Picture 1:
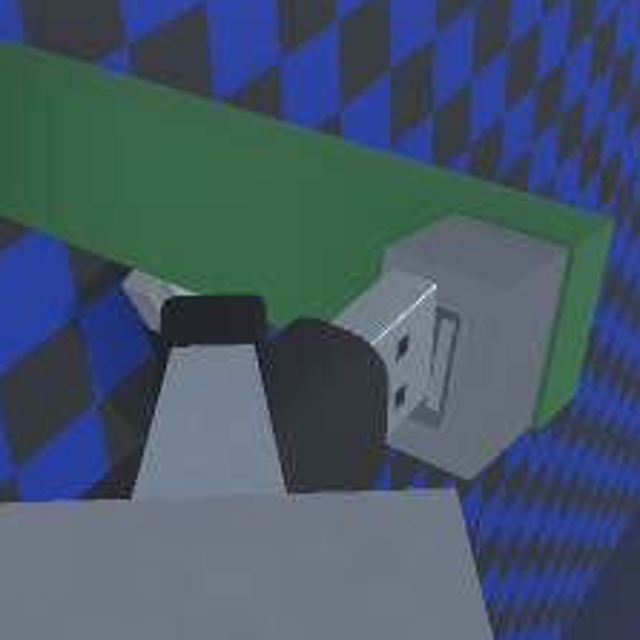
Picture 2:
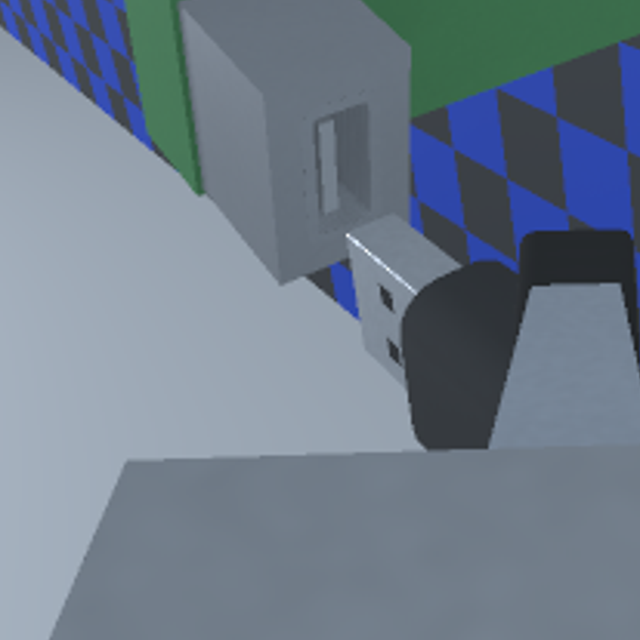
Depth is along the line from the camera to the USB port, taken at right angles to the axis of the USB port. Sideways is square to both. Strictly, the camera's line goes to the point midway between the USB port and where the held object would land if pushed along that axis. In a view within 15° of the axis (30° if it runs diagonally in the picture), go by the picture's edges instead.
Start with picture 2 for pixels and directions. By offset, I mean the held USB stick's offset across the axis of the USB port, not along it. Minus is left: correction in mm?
4 mm
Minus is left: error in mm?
-4 mm
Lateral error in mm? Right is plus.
-4 mm
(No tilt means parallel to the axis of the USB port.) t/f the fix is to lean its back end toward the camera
false
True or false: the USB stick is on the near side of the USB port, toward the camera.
False
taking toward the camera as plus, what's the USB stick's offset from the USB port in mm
-5 mm
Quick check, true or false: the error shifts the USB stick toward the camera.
False
